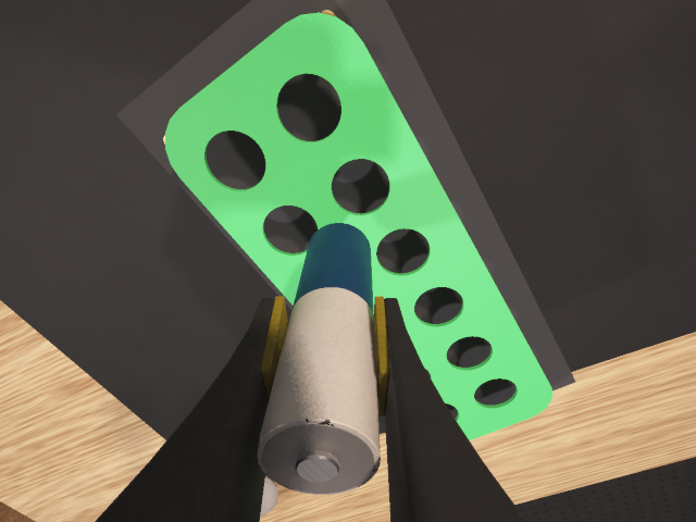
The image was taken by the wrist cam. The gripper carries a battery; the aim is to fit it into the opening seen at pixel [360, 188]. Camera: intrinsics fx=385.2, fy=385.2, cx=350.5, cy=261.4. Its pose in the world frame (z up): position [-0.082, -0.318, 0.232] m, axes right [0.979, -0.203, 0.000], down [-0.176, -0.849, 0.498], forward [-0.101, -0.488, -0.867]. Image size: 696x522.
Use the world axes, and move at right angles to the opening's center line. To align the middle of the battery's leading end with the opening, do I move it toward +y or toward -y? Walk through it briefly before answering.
Move to the right ≈ 6.4 mm, along [0.98, -0.21, 0.00]
Move further from the camera ≈ -12.0 mm, along [-0.21, -0.98, 0.00]
y: 6.4 × -0.21 + -12.0 × -0.98 = 10.4 mm
Final answer: +y
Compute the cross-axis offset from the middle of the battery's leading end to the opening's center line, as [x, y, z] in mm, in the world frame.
[8.8, 10.4, 0.0]
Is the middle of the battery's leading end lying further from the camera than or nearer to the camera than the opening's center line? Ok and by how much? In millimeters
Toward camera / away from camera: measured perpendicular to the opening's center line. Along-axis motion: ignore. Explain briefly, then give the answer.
Tip at (339, 250), opening at (360, 188)
Gap along the axis ≈ 20.5 mm
Pushed straight in, it lands at (341, 222)
Its miss has a component of 34.1 px further from the camera
Scale that way ≈ 2.84 px/mm
Offset = 34.1 / 2.84 = 12.0 mm
Final answer: further, 12.0 mm
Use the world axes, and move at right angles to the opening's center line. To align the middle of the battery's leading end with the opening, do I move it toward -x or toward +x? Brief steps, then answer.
Move to the right ≈ 6.4 mm, along [0.98, -0.21, 0.00]
Move further from the camera ≈ -12.0 mm, along [-0.21, -0.98, 0.00]
x: 6.4 × 0.98 + -12.0 × -0.21 = 8.8 mm
Final answer: +x
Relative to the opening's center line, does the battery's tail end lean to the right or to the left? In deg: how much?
left, 1°
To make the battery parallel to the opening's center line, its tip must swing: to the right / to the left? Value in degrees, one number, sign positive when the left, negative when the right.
1
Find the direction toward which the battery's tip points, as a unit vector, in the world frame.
[0.02, 0.00, -1.00]
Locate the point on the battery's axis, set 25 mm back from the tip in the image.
(334, 301)
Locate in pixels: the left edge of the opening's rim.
(331, 188)
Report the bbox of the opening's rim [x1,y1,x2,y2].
[331, 158, 389, 215]
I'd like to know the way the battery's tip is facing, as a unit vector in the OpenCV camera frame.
[0.02, -0.50, 0.87]
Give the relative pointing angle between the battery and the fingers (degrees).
10°
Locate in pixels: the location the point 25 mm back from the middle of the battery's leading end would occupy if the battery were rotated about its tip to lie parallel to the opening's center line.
(336, 300)
